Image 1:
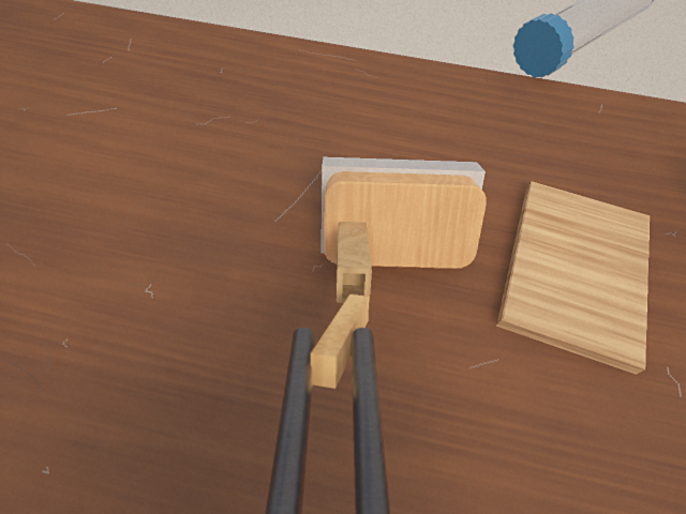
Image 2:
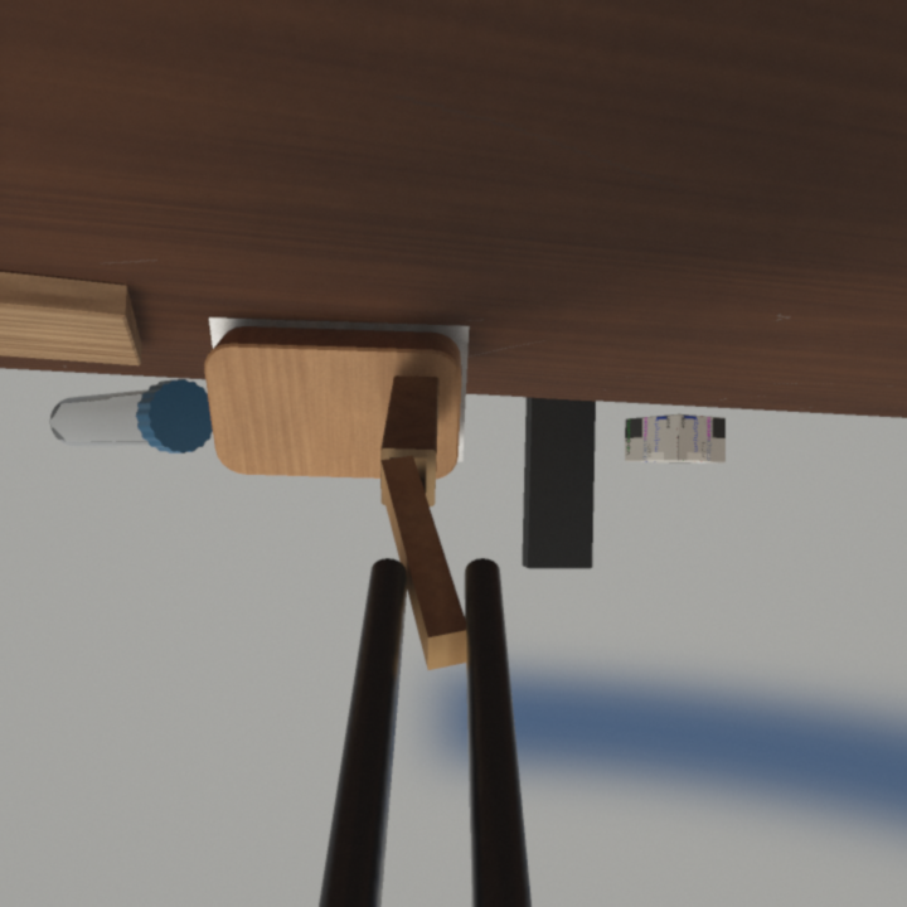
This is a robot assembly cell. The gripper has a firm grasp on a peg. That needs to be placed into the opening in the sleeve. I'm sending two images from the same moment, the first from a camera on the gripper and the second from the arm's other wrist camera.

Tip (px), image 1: (359, 307)
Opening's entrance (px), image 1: (353, 286)
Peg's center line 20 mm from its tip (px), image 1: (344, 333)
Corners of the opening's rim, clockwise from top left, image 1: (342, 273), (365, 273), (364, 298), (342, 298)
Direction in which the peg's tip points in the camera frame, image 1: [0.24, -0.27, 0.93]
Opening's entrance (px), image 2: (408, 478)
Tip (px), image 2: (397, 474)
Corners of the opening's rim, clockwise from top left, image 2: (389, 456), (426, 458), (425, 498), (390, 497)
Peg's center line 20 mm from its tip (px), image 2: (418, 547)
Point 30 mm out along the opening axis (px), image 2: (399, 566)
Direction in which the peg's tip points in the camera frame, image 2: [-0.24, -0.63, 0.74]
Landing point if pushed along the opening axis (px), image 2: (399, 459)
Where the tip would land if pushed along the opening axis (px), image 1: (358, 297)
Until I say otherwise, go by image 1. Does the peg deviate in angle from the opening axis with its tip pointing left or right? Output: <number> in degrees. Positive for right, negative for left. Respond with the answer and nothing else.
13.4
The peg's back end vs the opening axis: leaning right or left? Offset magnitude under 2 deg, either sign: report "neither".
Left
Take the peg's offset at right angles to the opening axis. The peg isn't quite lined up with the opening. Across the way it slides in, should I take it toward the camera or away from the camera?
toward
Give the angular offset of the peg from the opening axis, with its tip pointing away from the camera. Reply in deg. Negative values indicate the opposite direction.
12.9
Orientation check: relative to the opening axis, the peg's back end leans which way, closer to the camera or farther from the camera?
Closer
